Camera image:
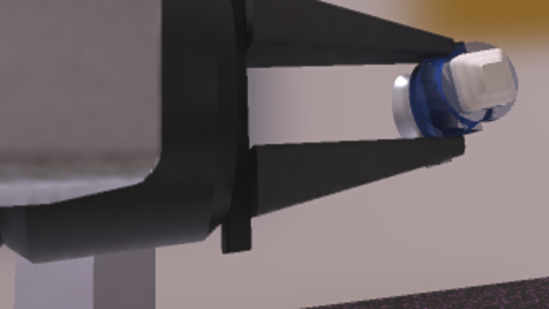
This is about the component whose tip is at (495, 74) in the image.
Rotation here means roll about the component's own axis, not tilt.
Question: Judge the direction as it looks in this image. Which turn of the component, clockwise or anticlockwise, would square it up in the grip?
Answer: clockwise

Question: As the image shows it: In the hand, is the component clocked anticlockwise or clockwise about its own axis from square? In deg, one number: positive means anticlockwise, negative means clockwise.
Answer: 10

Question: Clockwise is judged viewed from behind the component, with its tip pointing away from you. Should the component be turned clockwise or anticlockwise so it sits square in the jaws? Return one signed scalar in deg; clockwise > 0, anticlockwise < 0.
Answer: -10
